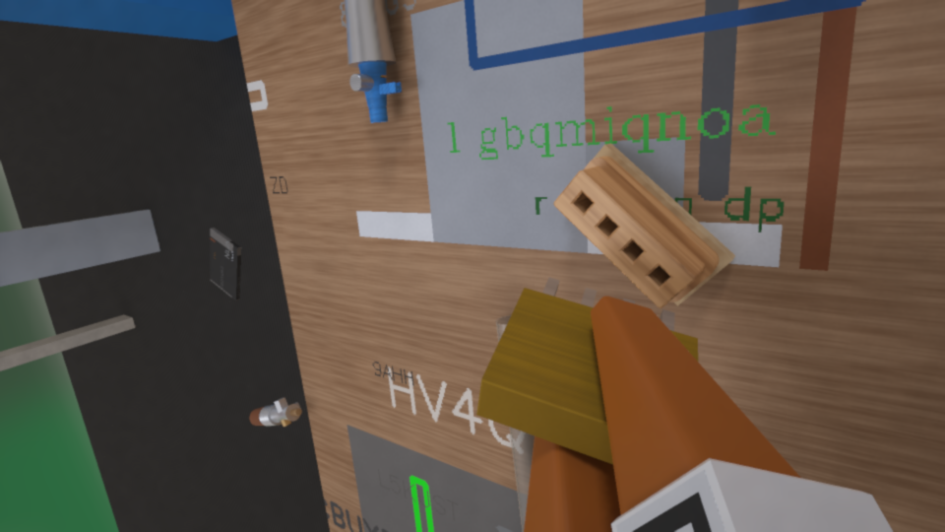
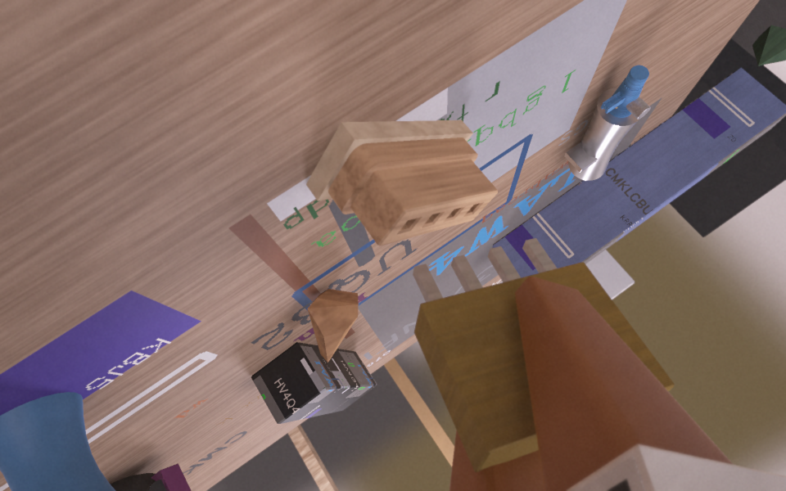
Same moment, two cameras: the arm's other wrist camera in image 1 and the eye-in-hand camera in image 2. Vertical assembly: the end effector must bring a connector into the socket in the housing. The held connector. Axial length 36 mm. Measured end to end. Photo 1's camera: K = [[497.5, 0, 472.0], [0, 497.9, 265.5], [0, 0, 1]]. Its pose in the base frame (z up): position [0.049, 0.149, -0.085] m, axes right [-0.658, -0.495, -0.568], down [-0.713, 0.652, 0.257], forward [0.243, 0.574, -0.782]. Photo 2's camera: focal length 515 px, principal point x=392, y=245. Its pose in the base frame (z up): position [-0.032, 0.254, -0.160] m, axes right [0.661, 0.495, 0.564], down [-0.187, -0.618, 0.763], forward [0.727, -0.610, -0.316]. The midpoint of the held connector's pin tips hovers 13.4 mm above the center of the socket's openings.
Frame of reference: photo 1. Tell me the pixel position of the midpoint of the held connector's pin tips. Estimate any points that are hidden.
x=608, y=298

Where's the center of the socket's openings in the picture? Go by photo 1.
x=619, y=239

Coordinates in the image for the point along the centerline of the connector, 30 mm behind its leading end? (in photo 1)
x=584, y=405

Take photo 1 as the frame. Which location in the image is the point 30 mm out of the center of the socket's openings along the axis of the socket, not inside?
x=564, y=274

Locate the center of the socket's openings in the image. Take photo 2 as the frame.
x=443, y=217

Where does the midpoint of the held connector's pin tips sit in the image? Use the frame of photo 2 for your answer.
x=476, y=255

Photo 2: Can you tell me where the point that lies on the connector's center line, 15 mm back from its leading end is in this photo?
x=512, y=318

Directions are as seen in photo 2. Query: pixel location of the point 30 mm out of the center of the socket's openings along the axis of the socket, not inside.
x=531, y=327

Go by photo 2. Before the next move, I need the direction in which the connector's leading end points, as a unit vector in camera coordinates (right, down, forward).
[-0.34, -0.73, 0.59]

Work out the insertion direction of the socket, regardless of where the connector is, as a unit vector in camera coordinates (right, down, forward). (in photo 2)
[-0.56, -0.76, 0.32]

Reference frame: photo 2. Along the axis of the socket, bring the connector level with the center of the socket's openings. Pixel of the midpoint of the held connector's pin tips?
x=435, y=204

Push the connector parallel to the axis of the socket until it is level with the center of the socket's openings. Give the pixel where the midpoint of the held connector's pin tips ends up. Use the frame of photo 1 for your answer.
x=629, y=280

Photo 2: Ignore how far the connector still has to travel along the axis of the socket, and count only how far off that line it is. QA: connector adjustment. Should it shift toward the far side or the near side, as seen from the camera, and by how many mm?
Far side, 10.0 mm

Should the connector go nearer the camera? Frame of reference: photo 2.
No

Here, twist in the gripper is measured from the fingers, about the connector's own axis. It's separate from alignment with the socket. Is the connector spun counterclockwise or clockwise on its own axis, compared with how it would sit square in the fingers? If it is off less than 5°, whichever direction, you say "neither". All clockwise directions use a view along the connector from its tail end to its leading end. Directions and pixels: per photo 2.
counterclockwise

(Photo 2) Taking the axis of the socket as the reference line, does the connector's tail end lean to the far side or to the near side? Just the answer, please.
near side

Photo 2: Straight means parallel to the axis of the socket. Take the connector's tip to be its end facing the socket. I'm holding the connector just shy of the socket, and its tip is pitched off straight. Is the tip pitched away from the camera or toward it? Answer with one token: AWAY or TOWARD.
AWAY

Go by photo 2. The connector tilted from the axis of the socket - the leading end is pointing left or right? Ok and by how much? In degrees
right, 7.2°

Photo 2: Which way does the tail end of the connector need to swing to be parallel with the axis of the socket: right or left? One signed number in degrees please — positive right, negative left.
7.2

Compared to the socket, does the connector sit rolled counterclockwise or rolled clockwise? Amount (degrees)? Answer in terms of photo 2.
counterclockwise, 24.1°

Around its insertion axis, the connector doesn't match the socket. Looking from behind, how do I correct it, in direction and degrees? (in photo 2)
Clockwise by 24.1°

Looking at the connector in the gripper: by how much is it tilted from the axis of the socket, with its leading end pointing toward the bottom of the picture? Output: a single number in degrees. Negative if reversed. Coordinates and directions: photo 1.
-15.4

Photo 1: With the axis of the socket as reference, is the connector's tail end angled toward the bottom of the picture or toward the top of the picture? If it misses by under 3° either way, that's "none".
down
